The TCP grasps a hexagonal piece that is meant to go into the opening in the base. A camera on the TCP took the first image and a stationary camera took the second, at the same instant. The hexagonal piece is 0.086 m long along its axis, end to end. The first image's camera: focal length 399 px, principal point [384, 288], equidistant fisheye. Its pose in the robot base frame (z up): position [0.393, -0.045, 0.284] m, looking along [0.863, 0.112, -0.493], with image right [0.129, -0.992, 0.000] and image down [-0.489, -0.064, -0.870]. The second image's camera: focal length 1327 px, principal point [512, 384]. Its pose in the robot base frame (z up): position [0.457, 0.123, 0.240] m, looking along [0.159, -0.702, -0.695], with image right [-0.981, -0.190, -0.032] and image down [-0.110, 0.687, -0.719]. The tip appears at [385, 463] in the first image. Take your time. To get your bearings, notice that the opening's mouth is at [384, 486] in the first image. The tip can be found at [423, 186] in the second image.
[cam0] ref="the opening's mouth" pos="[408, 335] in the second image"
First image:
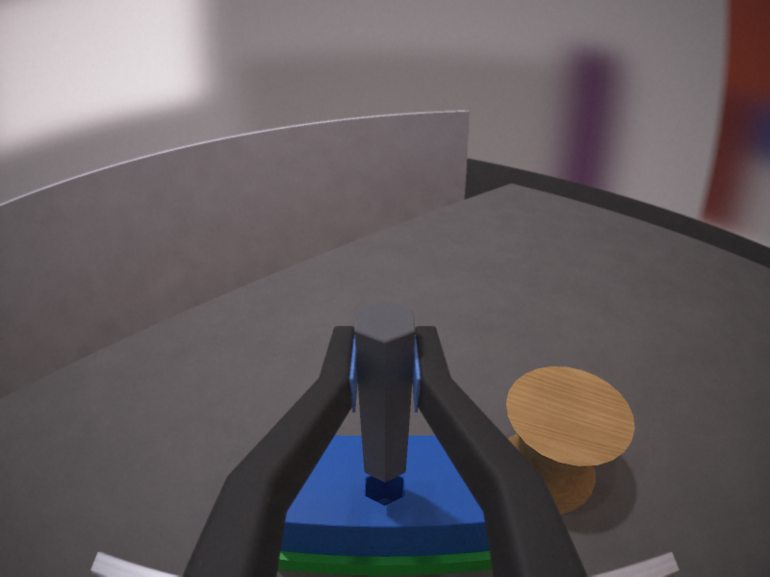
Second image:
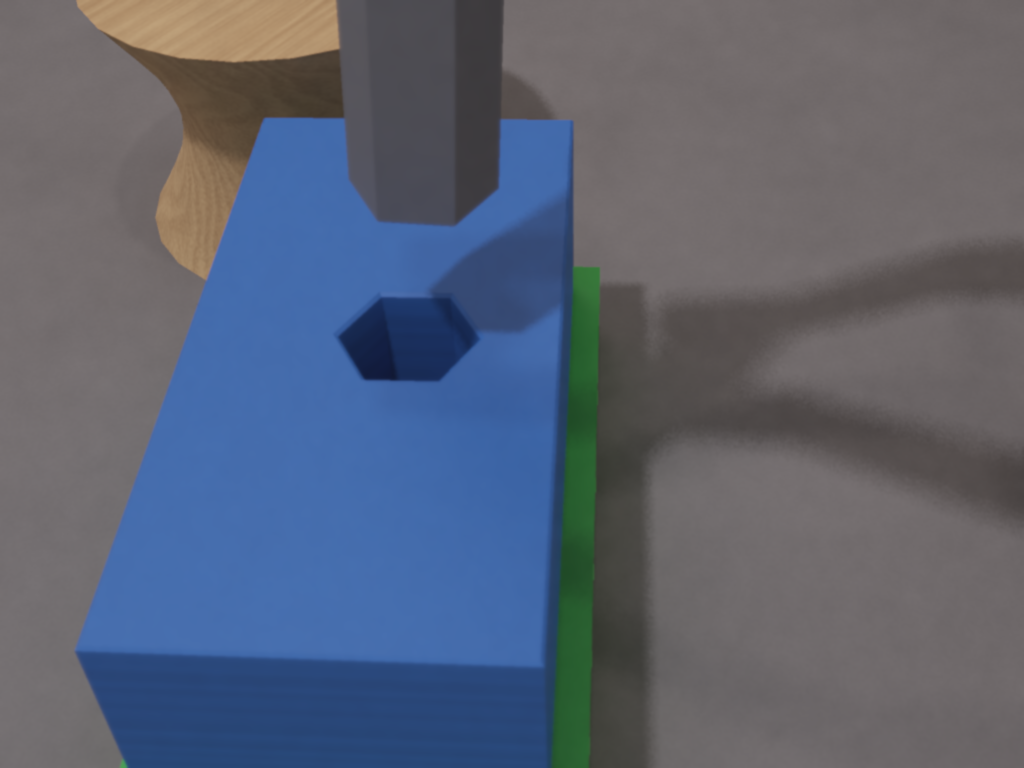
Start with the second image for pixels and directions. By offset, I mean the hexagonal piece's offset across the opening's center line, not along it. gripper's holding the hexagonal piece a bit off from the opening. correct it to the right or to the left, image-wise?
to the left
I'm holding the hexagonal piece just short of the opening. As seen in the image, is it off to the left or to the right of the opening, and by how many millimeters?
To the right, 4.7 mm
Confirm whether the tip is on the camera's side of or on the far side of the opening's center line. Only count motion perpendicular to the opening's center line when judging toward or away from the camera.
Camera's side
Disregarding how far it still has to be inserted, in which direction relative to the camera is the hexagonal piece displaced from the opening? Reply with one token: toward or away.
toward
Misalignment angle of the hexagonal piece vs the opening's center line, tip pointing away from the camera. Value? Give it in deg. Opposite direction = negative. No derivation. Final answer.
1
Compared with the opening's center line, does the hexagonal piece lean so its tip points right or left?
Left
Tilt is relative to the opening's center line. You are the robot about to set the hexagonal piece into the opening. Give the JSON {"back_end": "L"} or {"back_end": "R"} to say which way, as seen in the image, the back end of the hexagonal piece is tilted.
{"back_end": "R"}
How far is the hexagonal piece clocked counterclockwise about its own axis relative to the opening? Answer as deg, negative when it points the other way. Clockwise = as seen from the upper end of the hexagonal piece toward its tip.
0
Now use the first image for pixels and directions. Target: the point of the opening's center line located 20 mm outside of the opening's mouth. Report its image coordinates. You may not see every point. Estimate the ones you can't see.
[384, 465]
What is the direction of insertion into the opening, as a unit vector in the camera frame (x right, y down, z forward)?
[0.00, 0.87, 0.49]
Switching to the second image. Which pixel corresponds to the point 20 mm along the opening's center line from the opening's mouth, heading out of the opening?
[397, 236]
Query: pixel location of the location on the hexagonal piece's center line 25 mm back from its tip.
[420, 32]
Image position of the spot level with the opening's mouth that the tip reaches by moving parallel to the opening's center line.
[437, 335]
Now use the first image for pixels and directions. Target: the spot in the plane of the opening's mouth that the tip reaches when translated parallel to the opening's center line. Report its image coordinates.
[385, 494]
